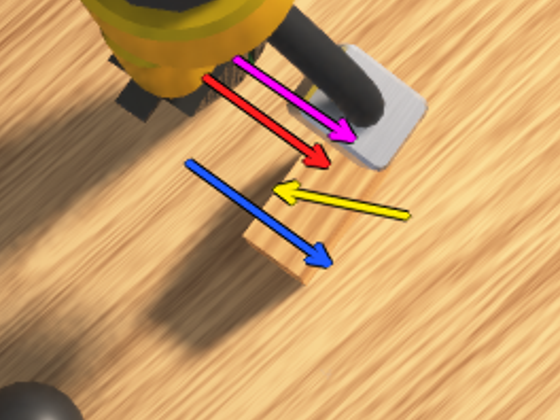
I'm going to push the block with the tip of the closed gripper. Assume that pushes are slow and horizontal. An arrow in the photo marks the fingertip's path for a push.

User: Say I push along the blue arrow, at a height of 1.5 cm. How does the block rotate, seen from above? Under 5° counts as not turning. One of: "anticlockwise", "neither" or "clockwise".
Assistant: anticlockwise
